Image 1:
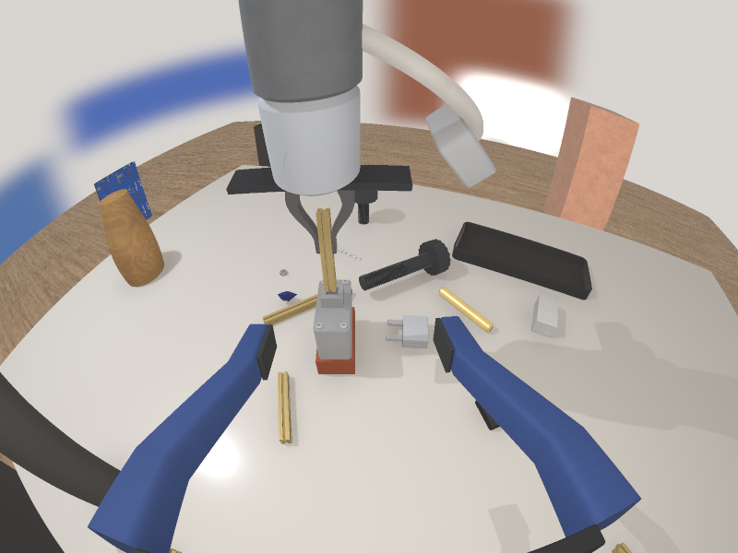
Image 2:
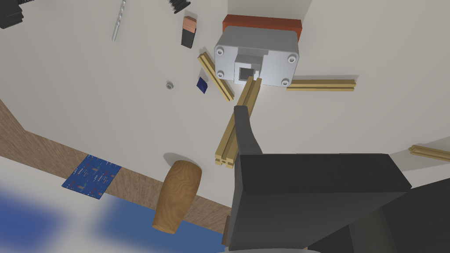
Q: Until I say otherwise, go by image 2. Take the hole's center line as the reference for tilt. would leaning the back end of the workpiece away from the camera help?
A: no
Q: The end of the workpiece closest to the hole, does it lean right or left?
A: It leans right.
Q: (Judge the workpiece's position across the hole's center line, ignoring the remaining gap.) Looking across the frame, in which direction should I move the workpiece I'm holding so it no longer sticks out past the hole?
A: To the left.
